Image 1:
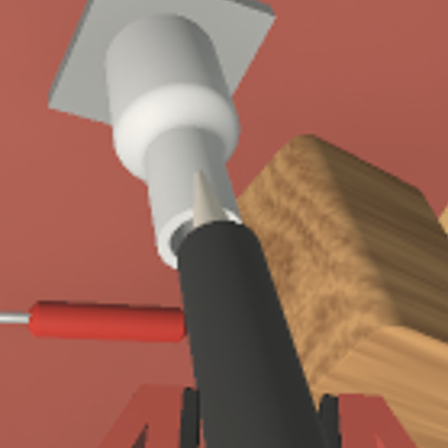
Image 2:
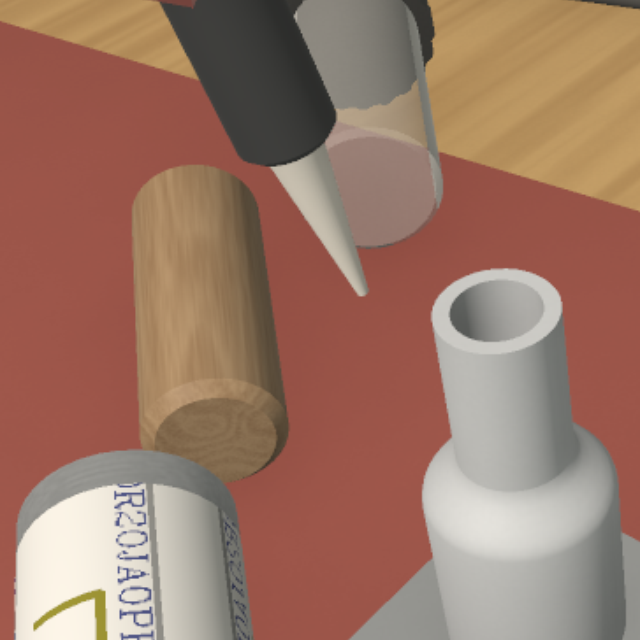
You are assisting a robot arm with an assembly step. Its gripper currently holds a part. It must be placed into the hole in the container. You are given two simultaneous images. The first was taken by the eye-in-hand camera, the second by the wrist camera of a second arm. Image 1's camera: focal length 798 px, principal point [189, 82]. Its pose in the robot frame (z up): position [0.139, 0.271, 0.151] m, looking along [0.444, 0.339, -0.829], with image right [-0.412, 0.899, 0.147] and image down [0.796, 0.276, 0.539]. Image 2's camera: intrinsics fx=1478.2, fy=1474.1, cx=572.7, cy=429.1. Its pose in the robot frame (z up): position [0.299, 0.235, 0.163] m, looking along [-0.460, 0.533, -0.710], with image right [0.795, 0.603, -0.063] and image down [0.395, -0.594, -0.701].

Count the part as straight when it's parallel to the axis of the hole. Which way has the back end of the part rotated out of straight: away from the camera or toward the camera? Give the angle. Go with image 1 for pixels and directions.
Toward the camera, 11°
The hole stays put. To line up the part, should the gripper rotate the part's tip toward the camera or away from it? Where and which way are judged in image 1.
Rotate the tip 11° toward the camera.
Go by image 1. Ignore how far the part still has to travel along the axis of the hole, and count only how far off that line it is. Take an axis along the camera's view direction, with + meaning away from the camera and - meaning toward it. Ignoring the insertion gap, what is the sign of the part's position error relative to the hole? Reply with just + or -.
-
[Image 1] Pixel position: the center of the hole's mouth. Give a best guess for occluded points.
[201, 240]
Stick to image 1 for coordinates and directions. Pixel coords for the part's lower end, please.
[199, 173]
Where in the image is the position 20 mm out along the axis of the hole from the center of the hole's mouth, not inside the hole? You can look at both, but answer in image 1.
[224, 342]
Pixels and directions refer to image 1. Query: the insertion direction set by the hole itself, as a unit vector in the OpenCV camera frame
[-0.15, -0.54, 0.83]
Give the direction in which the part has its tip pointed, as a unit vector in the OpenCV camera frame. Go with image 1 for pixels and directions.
[-0.10, -0.37, 0.92]
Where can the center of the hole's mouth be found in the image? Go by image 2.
[496, 310]
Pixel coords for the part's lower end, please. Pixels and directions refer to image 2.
[363, 292]
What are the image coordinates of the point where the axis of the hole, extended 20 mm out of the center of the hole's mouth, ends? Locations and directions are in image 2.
[476, 155]
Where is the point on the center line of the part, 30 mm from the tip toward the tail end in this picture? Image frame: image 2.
[250, 56]
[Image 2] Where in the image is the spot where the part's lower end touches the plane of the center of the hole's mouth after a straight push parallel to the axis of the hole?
[365, 300]
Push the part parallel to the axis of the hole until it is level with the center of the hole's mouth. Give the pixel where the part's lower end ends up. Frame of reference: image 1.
[198, 168]
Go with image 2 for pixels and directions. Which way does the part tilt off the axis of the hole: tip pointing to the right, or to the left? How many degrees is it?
right, 11°
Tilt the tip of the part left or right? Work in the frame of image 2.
Left
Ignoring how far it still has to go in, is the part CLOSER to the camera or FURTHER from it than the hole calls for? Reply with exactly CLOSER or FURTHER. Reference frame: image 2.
FURTHER
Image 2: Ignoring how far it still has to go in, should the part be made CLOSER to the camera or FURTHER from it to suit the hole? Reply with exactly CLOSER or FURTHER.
CLOSER
